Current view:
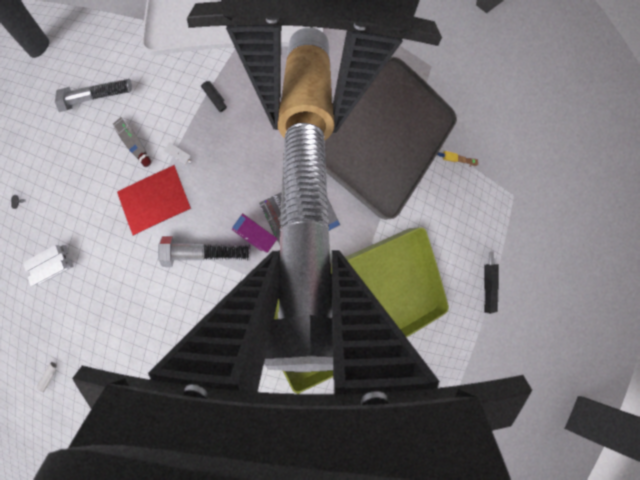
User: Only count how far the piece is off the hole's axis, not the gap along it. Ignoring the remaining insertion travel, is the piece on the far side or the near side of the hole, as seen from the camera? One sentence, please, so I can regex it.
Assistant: It is on the near side.

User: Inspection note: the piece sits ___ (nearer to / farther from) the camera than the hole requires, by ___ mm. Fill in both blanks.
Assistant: Nearer to, 4 mm
